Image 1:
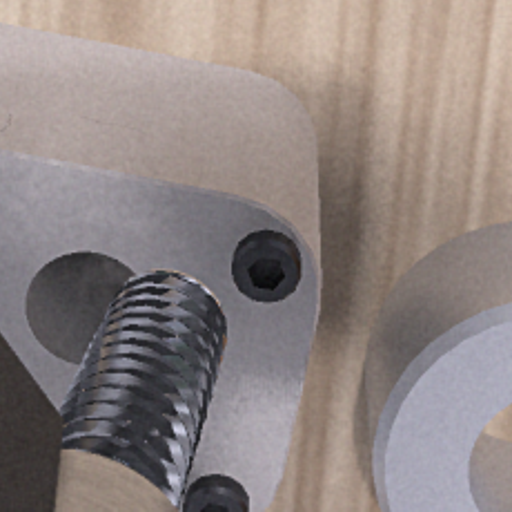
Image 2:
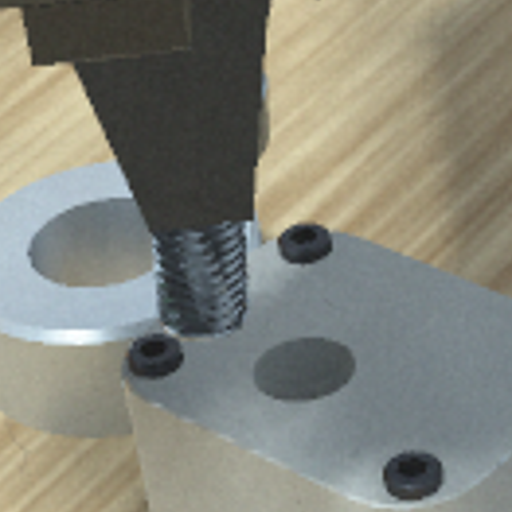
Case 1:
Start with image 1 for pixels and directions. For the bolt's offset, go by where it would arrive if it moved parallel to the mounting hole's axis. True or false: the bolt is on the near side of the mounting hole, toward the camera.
True

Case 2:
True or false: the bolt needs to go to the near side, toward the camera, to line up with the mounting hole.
False

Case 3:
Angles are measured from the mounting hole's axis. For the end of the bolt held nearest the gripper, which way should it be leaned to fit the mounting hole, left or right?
right

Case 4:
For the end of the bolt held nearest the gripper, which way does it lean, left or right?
left

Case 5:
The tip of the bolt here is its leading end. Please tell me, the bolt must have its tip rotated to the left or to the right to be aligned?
To the left.

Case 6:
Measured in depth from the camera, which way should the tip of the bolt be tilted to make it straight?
Away from the camera

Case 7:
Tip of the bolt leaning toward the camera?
Yes

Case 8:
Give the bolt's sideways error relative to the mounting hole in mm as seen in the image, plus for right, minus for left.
+6.9 mm

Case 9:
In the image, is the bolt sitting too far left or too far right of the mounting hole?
Right
